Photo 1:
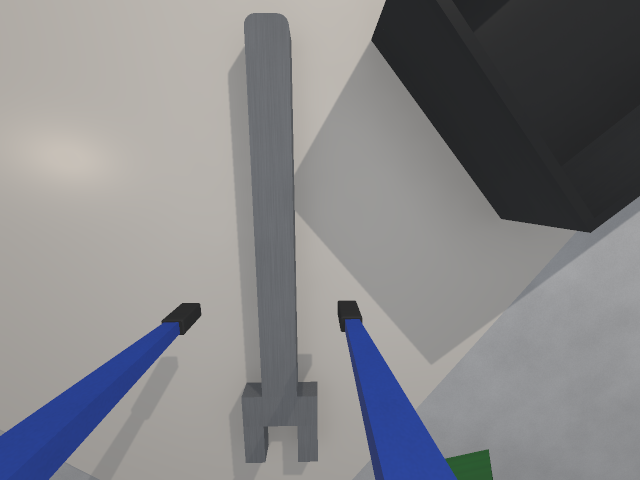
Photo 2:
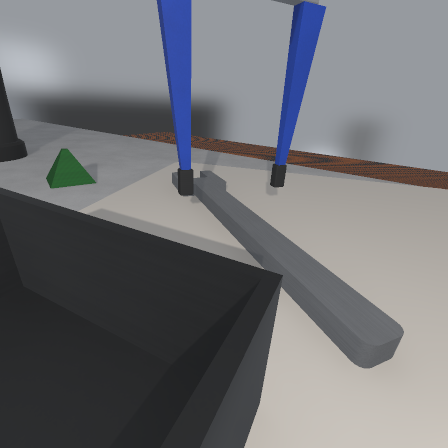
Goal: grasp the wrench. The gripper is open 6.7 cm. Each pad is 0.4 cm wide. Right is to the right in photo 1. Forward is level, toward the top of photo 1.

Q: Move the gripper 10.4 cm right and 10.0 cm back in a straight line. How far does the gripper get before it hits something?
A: All the way
